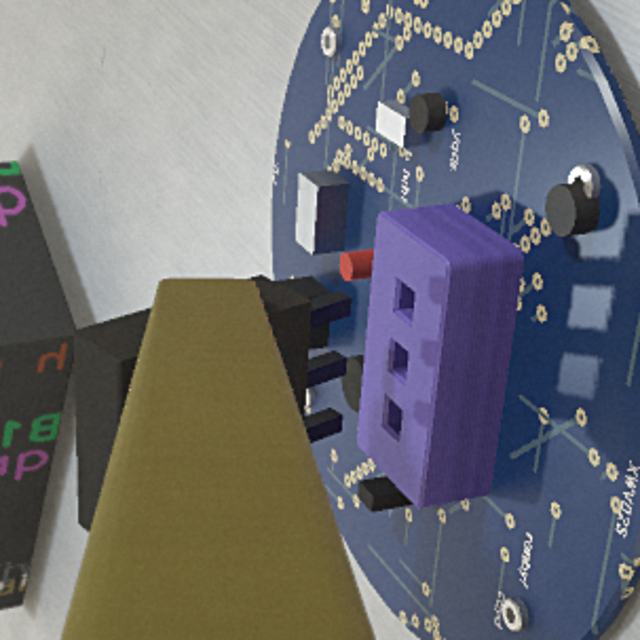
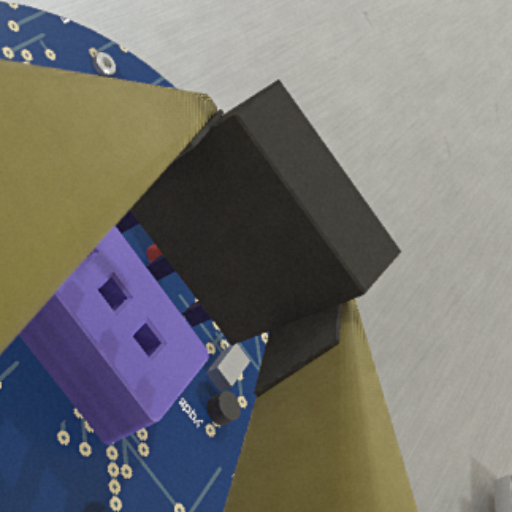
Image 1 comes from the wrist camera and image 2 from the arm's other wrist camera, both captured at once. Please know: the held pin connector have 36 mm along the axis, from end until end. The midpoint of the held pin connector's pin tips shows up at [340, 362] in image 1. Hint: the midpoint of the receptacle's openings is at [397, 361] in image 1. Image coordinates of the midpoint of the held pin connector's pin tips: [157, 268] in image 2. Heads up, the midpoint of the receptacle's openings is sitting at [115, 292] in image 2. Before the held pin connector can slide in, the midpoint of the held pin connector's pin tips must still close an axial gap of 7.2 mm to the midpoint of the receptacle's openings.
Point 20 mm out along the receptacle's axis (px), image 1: [249, 385]
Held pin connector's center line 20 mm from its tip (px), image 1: [210, 408]
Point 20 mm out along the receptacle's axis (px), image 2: [218, 233]
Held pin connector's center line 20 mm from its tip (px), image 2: [242, 225]
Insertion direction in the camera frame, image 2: [-0.77, 0.43, 0.47]
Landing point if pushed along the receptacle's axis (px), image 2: [121, 289]
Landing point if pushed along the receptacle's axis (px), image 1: [392, 354]
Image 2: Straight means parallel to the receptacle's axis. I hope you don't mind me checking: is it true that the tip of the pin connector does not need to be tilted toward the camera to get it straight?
No
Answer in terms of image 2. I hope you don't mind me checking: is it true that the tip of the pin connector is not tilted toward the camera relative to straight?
Yes
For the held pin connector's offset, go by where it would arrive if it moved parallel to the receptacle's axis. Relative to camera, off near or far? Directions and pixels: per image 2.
Far
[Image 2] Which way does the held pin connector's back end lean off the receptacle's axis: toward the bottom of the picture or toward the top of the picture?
Down
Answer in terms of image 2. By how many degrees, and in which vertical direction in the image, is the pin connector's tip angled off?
2° up
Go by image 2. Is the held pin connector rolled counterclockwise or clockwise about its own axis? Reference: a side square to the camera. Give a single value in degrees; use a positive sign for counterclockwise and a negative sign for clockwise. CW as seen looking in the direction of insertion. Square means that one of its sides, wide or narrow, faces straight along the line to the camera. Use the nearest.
12
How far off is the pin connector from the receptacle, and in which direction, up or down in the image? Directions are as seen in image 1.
1 mm up
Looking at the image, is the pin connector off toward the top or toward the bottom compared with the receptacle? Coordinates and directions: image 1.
It's off toward the top of the image.
